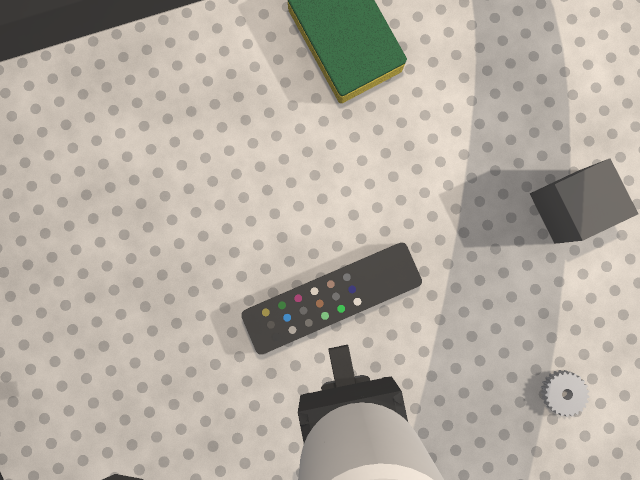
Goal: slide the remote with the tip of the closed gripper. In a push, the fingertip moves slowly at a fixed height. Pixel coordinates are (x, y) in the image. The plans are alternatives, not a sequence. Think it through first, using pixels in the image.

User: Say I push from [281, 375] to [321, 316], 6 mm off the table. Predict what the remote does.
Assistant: Center of mass: [331, 297]
Looking along the push, its line passes 2 mm right of the center of mass.
The fingertip meets that side 57° from head-on, so it slides along it, and the force ends up left of the center of mass.
That turns it clockwise.
Answer: It slides, and turns clockwise by about 10° (seen from above).

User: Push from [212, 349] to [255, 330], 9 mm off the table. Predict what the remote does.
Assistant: Center of mass: [331, 297]
The line of the push goes through the center of mass.
That leaves almost no lever to turn it.
Answer: It slides along with almost no turn.

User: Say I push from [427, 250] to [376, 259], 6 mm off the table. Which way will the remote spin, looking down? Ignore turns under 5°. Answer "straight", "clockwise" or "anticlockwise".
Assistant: Center of mass: [331, 297]
Looking along the push, its line passes 28 mm right of the center of mass.
Pushing on the right turns it counterclockwise.
Answer: anticlockwise
